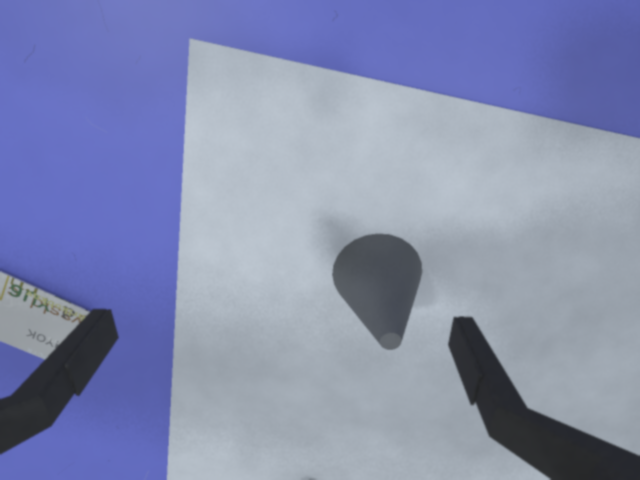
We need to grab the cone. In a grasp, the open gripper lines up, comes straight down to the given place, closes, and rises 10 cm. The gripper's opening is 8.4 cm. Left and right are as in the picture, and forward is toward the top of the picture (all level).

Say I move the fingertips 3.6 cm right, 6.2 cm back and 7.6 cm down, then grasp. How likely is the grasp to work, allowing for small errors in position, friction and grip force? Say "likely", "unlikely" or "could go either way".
likely
